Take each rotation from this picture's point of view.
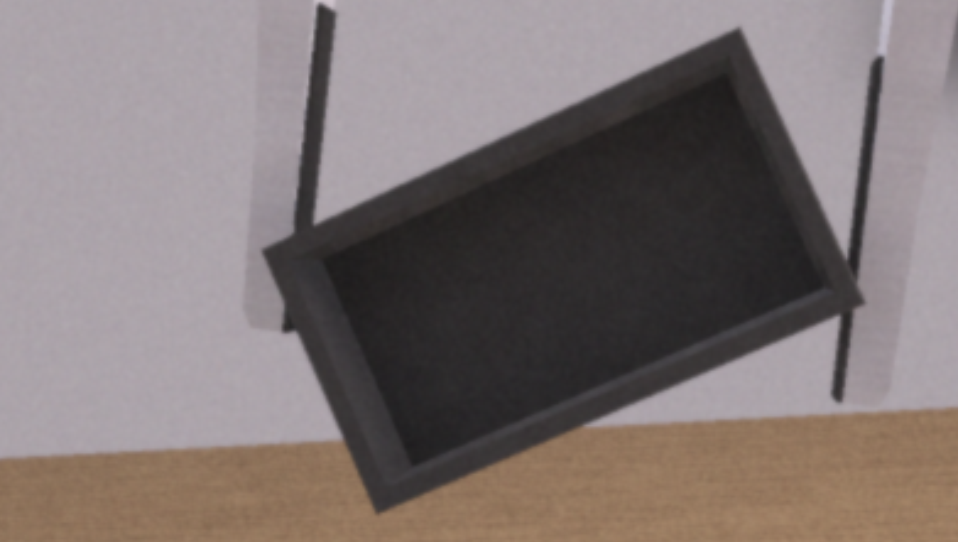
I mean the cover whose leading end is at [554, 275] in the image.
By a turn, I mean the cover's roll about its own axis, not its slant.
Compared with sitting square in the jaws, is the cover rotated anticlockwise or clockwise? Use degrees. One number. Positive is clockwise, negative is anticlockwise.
-31
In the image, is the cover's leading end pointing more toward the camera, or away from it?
Toward
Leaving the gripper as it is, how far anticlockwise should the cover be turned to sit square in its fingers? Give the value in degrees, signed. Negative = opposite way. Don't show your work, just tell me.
-31
